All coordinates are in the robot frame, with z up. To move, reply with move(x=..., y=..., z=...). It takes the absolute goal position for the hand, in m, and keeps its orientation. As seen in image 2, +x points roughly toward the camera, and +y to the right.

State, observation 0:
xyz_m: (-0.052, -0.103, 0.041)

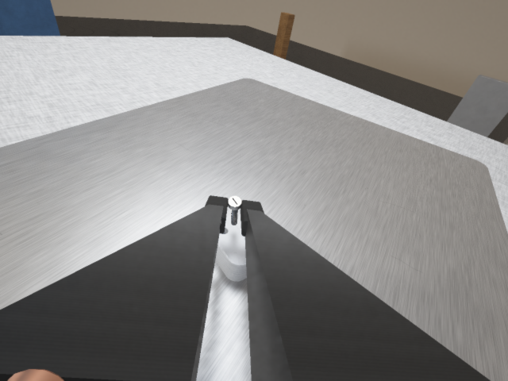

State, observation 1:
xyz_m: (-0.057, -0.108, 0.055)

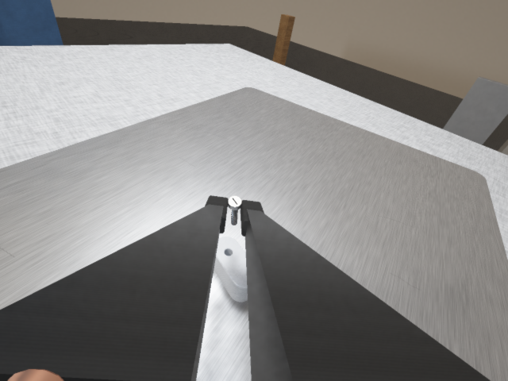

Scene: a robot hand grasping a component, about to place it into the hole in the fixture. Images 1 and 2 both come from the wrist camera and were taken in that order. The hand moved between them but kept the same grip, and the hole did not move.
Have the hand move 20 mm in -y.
move(x=-0.057, y=-0.128, z=0.055)
